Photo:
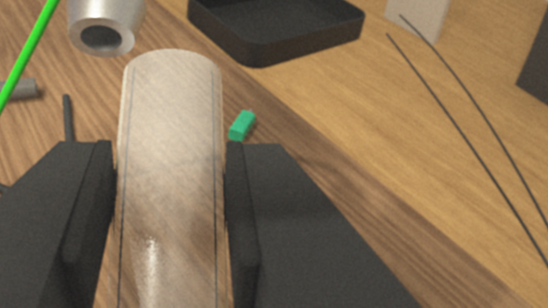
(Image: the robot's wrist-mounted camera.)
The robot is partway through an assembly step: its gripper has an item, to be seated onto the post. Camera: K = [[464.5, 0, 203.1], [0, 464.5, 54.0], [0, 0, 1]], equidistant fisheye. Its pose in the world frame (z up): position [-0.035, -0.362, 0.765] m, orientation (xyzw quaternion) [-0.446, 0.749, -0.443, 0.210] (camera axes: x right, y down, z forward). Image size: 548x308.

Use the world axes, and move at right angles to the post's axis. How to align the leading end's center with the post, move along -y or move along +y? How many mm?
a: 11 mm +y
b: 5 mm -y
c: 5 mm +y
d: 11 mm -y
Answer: a

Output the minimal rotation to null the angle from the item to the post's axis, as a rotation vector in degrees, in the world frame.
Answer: [0, 0, -1]

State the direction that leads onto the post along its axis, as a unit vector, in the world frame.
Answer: [0.80, -0.45, 0.40]

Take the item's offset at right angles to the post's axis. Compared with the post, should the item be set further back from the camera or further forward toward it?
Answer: Further forward

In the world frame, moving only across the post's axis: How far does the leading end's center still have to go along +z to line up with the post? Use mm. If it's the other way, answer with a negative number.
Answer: 8

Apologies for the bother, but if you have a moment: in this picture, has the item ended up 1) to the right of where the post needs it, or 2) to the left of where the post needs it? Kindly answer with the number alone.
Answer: 1

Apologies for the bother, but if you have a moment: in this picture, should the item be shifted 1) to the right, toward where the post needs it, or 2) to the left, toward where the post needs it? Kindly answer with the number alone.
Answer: 2

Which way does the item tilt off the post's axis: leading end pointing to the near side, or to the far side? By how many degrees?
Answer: 0 degrees
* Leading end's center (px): (172, 76)
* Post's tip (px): (101, 38)
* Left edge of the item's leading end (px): (124, 72)
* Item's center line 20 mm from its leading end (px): (169, 200)
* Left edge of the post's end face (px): (68, 35)
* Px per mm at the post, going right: 7.0
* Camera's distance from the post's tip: 6.6 cm

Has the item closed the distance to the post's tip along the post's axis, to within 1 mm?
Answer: Yes
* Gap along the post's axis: 0 mm
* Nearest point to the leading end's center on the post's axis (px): (101, 39)
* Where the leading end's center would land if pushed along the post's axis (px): (172, 75)
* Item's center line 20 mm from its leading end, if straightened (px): (167, 200)
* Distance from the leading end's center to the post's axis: 14 mm
